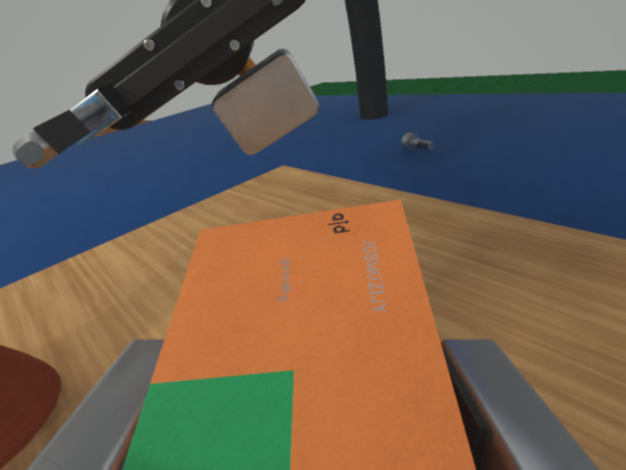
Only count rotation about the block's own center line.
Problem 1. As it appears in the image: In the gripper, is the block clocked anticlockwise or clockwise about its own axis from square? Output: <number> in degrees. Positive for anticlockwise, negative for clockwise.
+11
